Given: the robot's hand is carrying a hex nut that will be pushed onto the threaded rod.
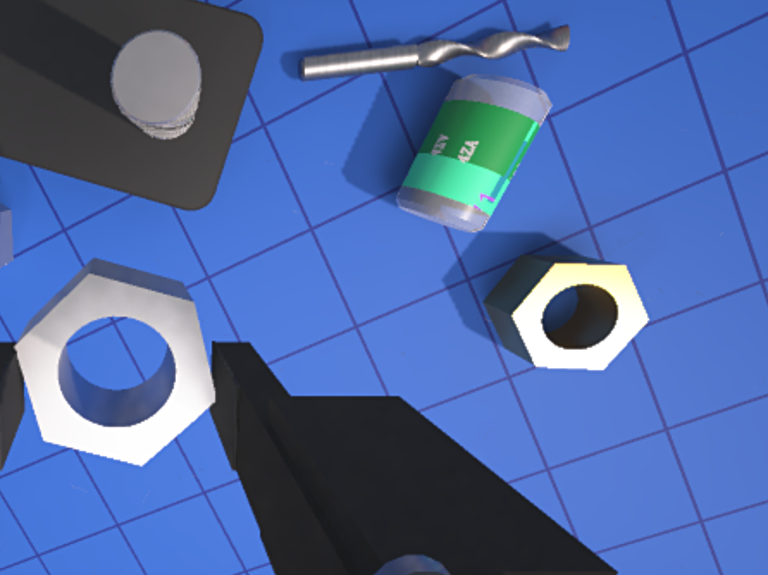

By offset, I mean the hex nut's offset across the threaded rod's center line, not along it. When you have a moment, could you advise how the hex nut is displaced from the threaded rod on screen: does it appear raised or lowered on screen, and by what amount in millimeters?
Lowered, 54.0 mm
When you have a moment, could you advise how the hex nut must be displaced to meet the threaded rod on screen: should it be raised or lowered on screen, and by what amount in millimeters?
Raised, 54.0 mm
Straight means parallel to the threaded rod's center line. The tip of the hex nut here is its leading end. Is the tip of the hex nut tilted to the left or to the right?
The tip is tilted to the left.
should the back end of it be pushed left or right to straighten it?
left
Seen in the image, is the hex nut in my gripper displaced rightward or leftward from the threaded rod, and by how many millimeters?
Leftward, 6.2 mm
